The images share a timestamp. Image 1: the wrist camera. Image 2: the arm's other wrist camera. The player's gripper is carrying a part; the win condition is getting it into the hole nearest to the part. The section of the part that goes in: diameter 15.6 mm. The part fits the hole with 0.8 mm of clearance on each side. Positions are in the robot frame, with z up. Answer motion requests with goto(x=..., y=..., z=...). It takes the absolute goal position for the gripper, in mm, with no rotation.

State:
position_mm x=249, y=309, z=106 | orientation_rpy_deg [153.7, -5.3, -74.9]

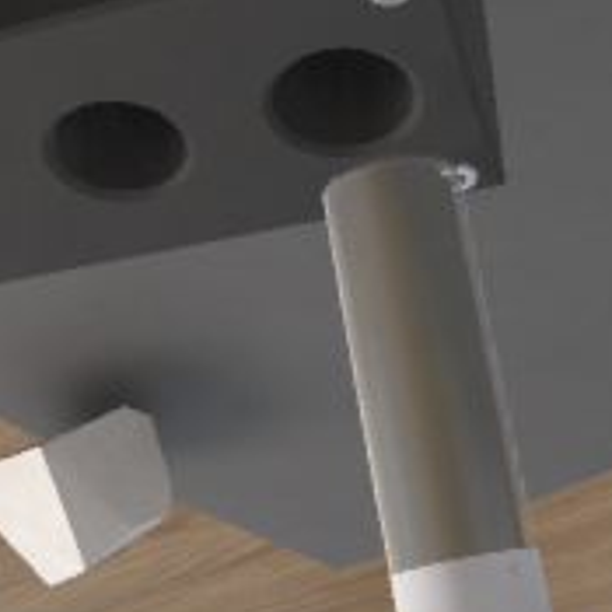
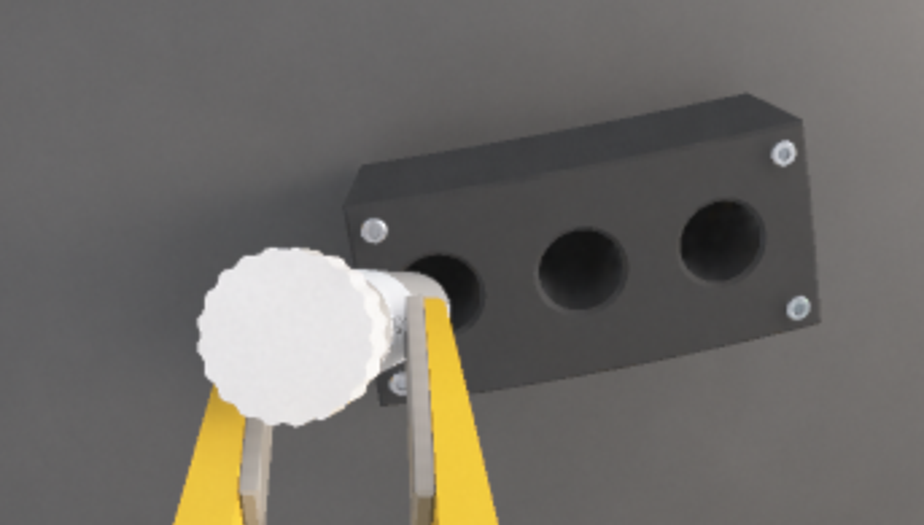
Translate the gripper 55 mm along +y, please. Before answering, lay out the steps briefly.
Now at x=249, y=309, z=106
Move by x=0, y=55, z=0
x: 249 + 0 = 249
y: 309 + 55 = 364
z: 106 + 0 = 106
=> goto(x=249, y=364, z=106)
